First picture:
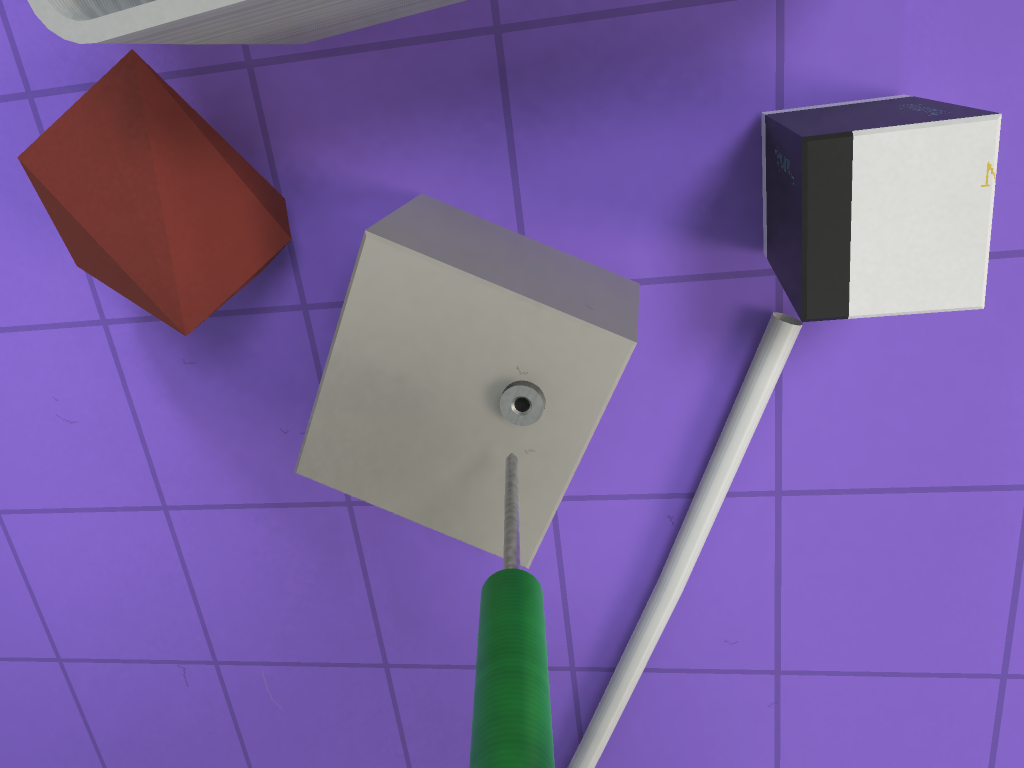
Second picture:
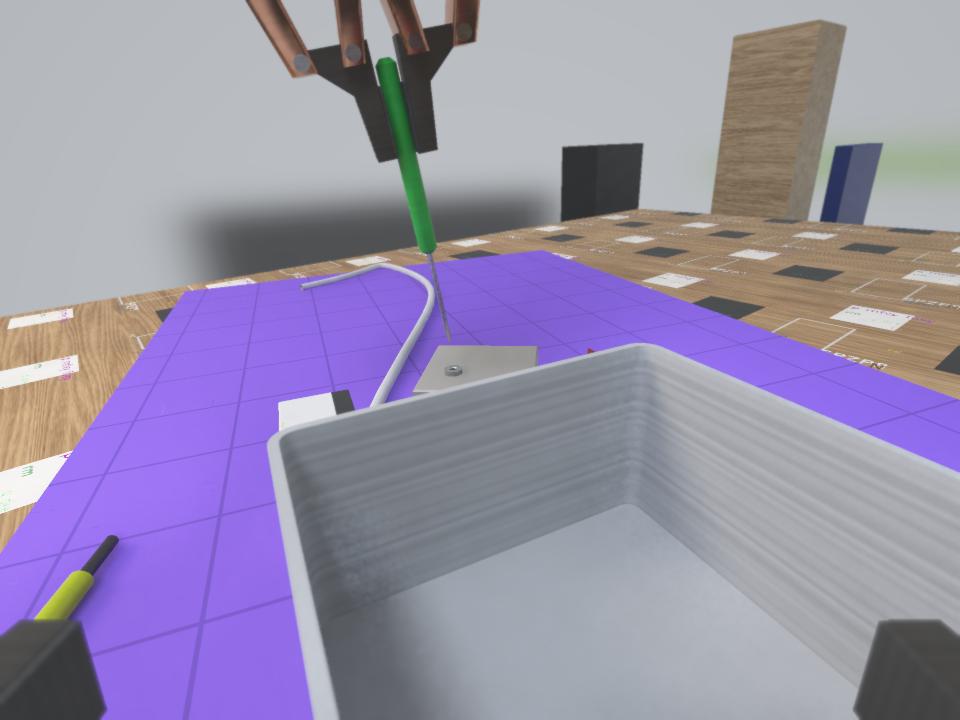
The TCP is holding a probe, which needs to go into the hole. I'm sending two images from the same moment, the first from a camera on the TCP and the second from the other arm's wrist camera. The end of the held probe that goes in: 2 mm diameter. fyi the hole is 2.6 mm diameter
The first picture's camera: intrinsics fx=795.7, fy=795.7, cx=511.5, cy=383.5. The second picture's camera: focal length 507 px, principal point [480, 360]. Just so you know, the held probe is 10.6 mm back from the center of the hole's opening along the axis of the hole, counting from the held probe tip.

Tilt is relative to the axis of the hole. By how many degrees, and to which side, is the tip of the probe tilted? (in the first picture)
6.9° to the left
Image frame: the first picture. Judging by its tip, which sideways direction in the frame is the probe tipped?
Left
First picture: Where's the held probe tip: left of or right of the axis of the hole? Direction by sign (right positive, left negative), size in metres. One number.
0.001
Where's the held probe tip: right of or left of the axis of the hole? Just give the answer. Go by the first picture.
Right
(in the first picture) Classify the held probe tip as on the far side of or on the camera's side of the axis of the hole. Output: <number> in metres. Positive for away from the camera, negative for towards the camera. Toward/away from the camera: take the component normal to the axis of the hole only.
0.003
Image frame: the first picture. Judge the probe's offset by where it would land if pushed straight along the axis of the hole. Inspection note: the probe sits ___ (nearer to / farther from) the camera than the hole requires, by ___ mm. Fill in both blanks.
Farther from, 3 mm
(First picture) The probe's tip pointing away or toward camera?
away
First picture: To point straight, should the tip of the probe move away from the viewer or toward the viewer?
toward
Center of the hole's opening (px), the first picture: [521, 405]
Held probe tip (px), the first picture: [512, 453]
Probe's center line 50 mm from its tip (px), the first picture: [512, 651]
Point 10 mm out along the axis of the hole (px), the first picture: [512, 432]
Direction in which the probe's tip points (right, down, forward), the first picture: [0.00, -0.30, 0.95]
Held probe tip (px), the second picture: [449, 341]
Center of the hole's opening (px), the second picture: [453, 368]
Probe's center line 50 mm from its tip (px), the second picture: [422, 222]
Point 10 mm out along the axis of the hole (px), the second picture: [451, 346]
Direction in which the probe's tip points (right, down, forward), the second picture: [0.17, 0.85, 0.50]
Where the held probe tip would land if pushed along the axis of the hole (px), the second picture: [451, 365]
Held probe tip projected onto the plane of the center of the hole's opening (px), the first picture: [521, 424]
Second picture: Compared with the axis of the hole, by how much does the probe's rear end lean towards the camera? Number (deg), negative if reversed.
7.1
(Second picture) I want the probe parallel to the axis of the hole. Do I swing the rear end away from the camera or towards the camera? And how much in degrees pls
Away, 7.1°
